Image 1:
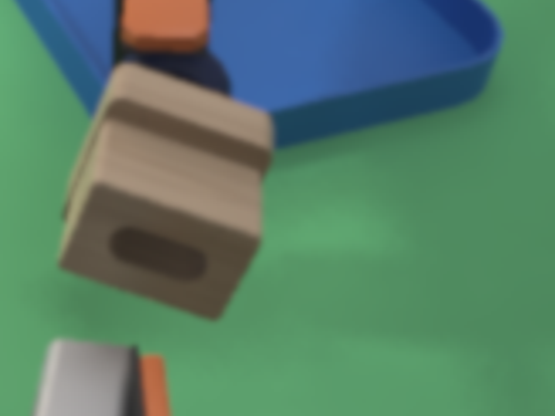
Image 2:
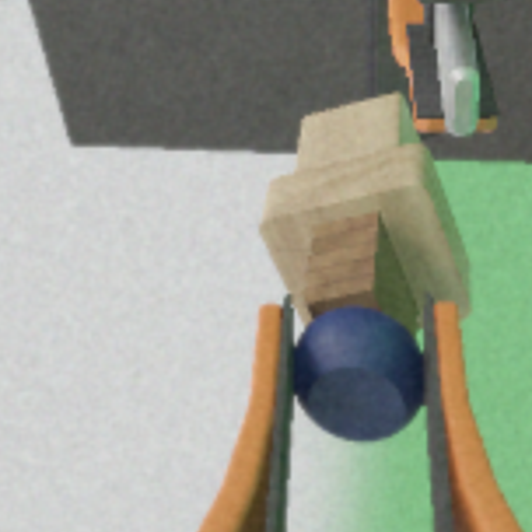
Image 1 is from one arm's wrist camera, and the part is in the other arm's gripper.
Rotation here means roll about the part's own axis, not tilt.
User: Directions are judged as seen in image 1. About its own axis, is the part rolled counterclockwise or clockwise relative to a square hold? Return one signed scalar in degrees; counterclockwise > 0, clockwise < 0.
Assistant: -18
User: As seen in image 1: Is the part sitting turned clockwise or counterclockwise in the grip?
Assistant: clockwise
